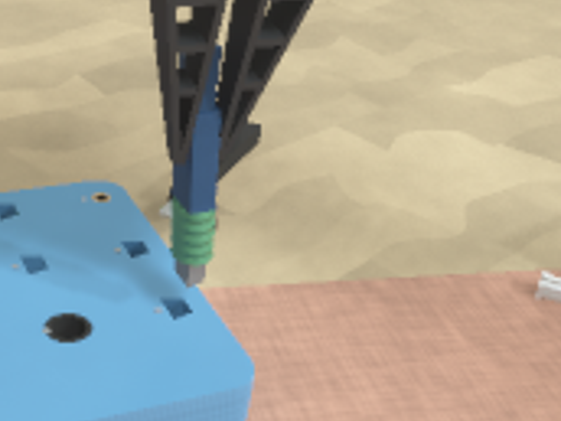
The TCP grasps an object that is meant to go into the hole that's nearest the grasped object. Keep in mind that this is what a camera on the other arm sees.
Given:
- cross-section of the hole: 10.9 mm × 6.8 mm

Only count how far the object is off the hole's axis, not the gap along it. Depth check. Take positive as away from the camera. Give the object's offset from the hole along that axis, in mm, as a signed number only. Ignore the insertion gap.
-2.8

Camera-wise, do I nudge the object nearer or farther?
farther

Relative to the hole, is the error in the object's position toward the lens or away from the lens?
Toward the lens

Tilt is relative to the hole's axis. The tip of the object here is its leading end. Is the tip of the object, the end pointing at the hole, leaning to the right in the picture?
Yes

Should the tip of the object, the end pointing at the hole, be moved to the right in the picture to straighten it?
No

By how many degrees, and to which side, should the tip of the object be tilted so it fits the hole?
3.3° to the left

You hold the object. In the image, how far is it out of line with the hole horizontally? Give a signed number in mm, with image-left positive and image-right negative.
-2.9 mm

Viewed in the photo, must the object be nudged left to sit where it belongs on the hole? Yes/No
Yes
